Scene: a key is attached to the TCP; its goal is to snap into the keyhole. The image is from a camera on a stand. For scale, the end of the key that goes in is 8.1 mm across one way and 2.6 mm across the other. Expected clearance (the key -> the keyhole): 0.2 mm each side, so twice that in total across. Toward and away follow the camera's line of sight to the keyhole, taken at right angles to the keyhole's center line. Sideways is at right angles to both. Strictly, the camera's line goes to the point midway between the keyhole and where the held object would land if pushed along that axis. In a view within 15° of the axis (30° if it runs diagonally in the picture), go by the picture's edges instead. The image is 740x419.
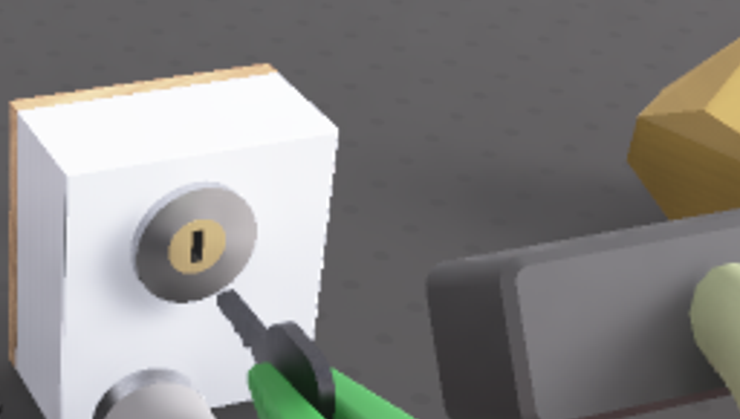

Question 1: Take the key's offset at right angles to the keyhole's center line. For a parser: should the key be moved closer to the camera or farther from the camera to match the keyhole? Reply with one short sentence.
It should be moved closer to the camera.
